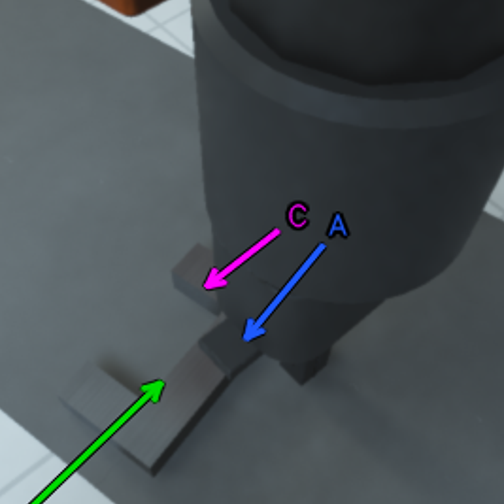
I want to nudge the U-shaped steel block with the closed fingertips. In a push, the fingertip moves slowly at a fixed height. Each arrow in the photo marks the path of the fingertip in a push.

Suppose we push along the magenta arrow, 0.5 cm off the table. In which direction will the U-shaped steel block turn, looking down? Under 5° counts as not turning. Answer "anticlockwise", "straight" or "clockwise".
anticlockwise
